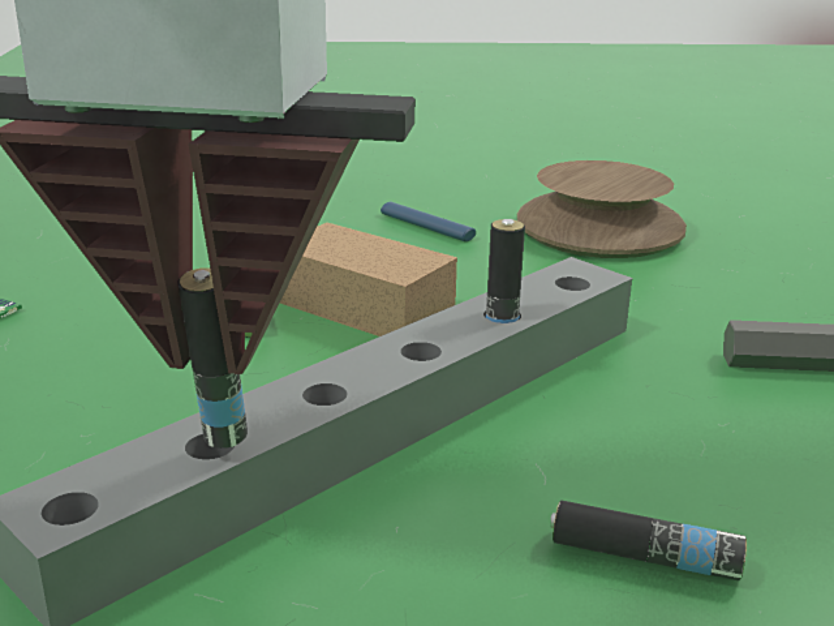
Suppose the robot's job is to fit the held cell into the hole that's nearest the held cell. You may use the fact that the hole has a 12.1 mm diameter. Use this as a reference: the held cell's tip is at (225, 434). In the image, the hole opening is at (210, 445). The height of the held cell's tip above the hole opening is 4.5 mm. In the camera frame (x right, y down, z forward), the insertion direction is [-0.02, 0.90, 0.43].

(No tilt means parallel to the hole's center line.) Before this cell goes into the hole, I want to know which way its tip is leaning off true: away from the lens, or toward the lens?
Away from the lens
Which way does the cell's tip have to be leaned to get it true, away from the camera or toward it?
Toward
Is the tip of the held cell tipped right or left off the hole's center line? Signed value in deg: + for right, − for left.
3
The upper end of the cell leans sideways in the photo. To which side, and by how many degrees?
Left, 3°
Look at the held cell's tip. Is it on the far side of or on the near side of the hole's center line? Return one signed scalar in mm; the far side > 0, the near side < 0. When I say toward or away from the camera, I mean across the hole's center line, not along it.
-3.1
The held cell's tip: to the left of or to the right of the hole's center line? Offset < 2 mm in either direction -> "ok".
Right
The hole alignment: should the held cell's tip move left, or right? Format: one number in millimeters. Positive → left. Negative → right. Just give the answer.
4.0
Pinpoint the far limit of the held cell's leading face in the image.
(224, 421)
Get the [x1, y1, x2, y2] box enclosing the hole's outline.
[184, 432, 234, 459]
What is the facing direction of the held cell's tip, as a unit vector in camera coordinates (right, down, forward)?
[0.01, 0.83, 0.55]
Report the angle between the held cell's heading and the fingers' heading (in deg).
8 degrees
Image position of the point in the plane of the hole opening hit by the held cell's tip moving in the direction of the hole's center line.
(227, 450)
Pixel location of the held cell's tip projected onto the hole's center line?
(208, 429)
